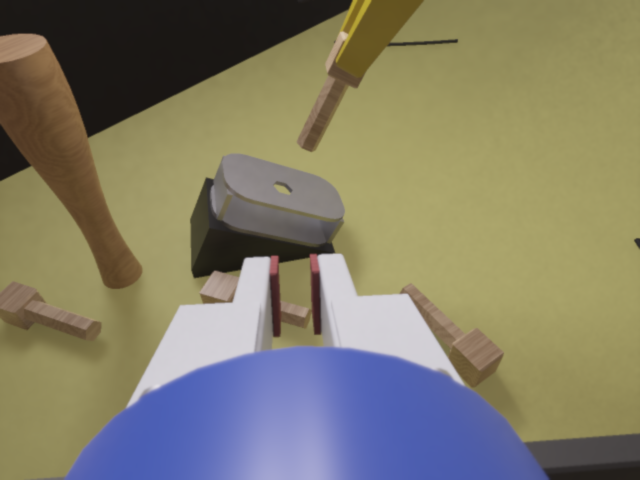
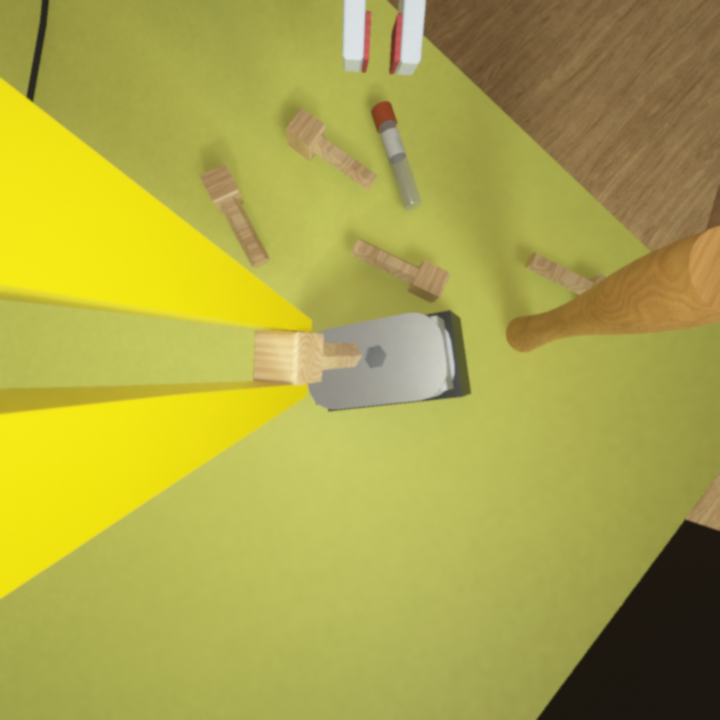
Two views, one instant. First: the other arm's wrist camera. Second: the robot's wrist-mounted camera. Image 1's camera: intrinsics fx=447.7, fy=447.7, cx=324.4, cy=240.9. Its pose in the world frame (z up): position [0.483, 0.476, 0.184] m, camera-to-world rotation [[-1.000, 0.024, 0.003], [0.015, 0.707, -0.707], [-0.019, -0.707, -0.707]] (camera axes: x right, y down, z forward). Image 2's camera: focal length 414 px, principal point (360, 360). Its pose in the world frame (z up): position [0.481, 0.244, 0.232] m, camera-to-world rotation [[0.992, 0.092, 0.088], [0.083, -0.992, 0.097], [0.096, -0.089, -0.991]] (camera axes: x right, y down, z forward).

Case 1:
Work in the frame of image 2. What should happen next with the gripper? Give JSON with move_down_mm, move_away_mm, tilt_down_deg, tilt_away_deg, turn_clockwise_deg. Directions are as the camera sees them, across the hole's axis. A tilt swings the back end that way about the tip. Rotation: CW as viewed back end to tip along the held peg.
{"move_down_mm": -0.3, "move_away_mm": -1.0, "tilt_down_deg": -3, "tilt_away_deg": 0, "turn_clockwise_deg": -12}
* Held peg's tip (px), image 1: (306, 146)
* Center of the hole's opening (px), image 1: (283, 187)
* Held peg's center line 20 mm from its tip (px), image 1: (321, 114)
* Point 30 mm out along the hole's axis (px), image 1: (304, 145)
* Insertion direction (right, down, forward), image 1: [-0.44, 0.70, 0.56]
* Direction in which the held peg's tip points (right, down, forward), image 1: [-0.44, 0.73, 0.52]
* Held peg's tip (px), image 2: (349, 354)
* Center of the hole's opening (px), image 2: (375, 356)
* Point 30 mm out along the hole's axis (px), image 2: (351, 354)
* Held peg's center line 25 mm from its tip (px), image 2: (323, 355)
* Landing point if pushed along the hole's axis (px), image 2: (373, 356)
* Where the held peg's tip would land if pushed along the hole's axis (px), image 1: (284, 188)
